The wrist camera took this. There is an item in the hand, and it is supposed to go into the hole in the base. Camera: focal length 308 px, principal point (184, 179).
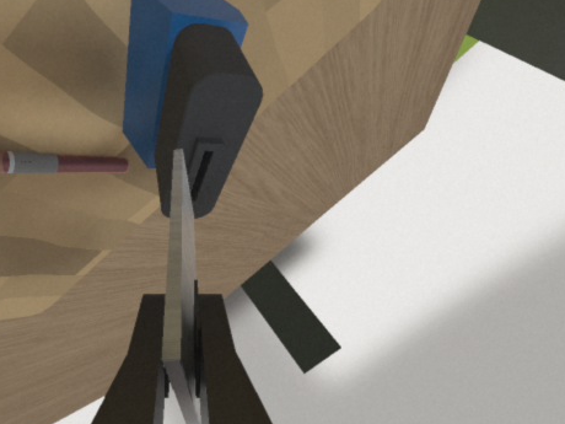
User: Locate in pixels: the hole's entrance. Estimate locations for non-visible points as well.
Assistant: (199, 178)
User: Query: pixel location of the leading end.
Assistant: (184, 184)
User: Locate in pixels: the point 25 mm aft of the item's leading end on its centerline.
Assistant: (184, 233)
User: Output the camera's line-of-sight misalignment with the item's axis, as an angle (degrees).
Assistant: 34°
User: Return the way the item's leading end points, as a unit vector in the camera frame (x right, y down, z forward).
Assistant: [0.00, -0.55, 0.83]
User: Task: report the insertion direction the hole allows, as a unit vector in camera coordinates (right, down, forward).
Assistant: [-0.15, -0.75, 0.64]
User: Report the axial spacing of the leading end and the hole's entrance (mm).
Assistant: 7 mm
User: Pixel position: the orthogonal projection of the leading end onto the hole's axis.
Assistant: (203, 192)
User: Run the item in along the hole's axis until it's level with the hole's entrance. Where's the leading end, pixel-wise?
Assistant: (181, 170)
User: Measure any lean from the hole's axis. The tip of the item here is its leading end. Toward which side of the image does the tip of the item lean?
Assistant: Right
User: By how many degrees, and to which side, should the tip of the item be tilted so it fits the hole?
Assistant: 6° to the left
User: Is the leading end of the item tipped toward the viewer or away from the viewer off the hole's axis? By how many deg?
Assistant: Away, 17°
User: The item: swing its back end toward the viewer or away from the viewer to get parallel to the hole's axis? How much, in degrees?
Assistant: Away, 17°
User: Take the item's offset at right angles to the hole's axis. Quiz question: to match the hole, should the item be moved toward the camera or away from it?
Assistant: Away from it
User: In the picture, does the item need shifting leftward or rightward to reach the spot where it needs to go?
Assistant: It needs shifting rightward.
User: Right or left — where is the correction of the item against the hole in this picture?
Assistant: Right
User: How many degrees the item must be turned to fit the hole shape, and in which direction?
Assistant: 19° clockwise
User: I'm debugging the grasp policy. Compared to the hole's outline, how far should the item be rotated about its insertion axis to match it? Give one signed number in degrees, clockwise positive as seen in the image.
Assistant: 19°
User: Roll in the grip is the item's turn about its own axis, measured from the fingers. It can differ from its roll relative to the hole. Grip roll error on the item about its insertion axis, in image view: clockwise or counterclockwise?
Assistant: counterclockwise
